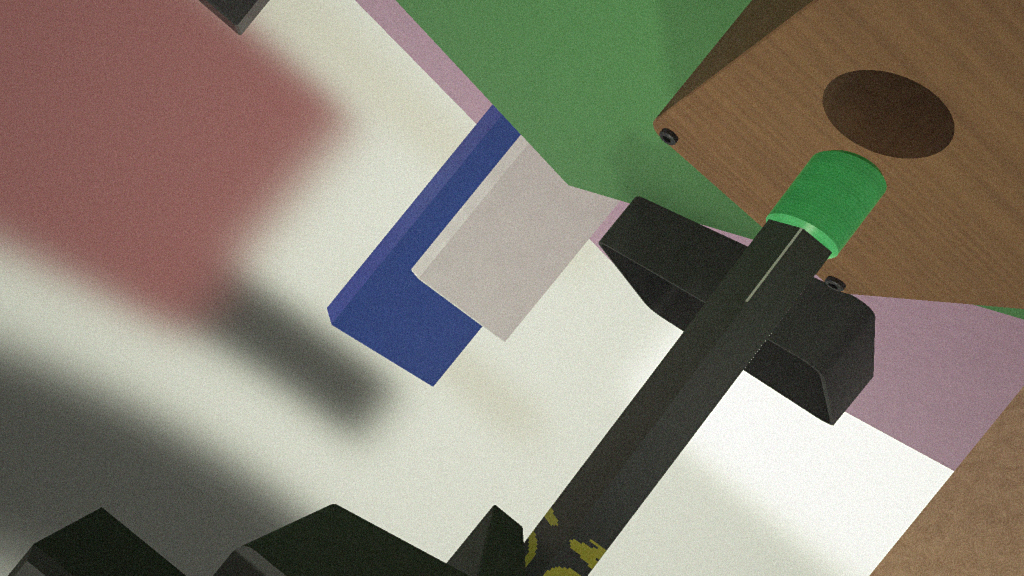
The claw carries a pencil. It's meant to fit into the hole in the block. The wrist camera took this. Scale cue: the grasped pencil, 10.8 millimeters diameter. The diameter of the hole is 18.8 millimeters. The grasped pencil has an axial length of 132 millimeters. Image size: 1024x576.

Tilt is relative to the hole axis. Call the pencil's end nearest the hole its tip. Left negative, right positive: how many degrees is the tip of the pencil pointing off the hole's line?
-2°

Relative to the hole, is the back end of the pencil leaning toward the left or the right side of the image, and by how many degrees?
Toward the right side, 2 degrees

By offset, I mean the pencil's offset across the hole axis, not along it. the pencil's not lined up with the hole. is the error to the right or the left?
to the right

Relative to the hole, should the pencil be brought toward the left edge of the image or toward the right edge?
It should be brought toward the left edge.

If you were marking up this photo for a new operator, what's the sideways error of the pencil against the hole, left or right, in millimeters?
Right, 1.2 mm

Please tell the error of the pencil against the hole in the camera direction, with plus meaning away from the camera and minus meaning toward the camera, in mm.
-3.1 mm
